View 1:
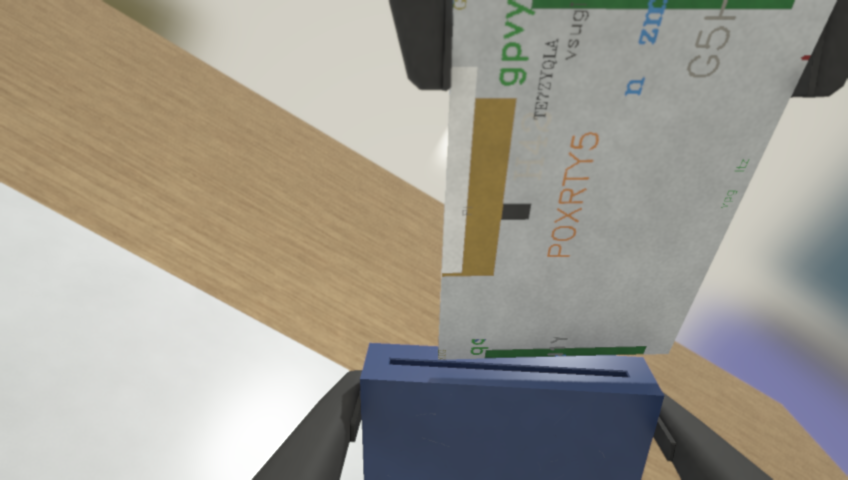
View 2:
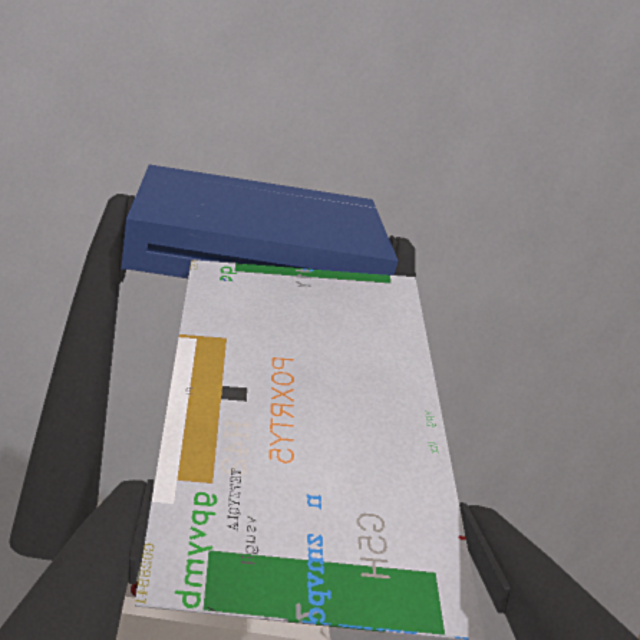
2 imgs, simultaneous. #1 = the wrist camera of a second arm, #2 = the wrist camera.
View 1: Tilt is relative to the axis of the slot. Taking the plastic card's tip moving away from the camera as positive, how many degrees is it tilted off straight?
14°
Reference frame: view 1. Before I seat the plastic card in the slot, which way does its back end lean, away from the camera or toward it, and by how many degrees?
Toward the camera, by 14 degrees.
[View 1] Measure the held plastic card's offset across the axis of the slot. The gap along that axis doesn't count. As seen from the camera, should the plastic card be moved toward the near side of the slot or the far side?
near
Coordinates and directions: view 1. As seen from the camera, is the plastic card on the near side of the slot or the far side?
far
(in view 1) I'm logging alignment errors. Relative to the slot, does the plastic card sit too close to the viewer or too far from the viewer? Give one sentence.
It sits too far from the viewer.
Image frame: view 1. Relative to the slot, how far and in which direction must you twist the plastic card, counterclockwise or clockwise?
Twist it 6° clockwise.
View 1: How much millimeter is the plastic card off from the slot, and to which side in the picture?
10.0 mm to the right
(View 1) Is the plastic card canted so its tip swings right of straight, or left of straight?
Left
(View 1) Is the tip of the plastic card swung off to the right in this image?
No.
